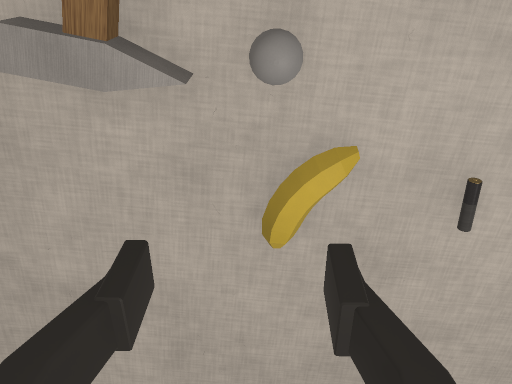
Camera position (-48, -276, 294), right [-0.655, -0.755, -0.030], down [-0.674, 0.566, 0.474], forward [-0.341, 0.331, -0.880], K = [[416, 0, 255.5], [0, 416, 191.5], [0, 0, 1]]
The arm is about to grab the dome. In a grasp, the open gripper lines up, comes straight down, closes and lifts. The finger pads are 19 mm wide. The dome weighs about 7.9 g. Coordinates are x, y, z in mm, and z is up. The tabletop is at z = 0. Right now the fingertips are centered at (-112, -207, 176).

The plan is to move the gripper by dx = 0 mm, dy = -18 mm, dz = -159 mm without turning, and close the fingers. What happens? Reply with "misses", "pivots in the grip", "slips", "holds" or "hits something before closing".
misses

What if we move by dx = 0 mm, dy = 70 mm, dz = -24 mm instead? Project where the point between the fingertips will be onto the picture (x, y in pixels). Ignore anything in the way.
(130, 309)

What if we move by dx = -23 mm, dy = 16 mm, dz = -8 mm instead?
(249, 308)

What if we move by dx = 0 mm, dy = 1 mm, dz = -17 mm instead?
(240, 238)

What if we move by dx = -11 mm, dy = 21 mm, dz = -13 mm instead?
(219, 287)

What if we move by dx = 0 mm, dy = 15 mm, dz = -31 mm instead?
(217, 238)

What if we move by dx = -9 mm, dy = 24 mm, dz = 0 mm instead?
(207, 311)

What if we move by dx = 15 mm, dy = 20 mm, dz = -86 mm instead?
(203, 168)

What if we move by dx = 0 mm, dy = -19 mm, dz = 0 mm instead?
(279, 237)
